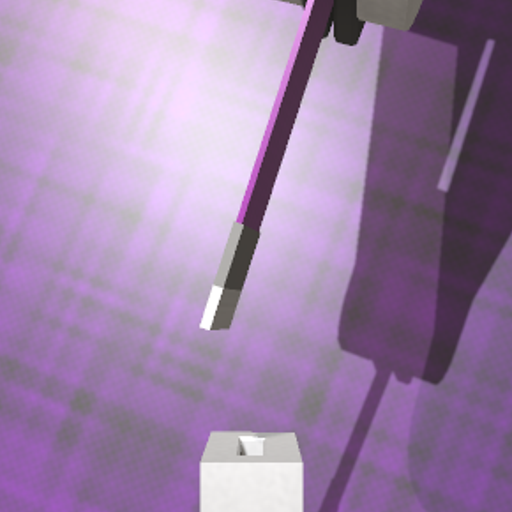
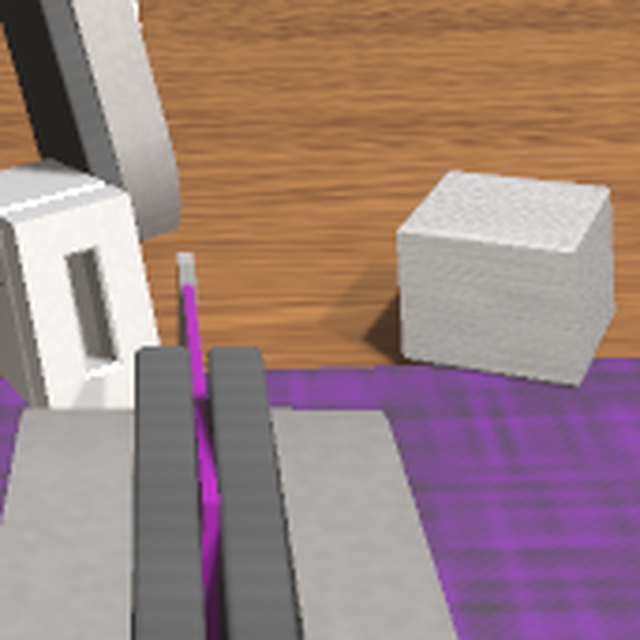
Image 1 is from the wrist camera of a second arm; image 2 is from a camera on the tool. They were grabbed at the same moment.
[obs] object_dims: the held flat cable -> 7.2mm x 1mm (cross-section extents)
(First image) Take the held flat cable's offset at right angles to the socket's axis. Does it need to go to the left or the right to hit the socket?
right
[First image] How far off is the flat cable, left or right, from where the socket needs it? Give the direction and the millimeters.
4 mm left
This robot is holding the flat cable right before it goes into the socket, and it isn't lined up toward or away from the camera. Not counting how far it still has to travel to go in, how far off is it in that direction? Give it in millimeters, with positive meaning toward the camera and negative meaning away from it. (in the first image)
+2 mm
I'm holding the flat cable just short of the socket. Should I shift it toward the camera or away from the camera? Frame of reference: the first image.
I should shift it away from the camera.
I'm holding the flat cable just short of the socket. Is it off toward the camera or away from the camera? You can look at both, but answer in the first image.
It's off toward the camera.
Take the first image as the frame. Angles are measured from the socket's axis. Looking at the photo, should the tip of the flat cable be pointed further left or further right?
It should be pointed further right.
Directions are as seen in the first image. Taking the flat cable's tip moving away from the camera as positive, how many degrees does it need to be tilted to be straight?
-4°
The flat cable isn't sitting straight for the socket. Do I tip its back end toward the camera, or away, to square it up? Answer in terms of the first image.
Away
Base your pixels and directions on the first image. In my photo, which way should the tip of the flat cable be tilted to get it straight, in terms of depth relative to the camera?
Toward the camera
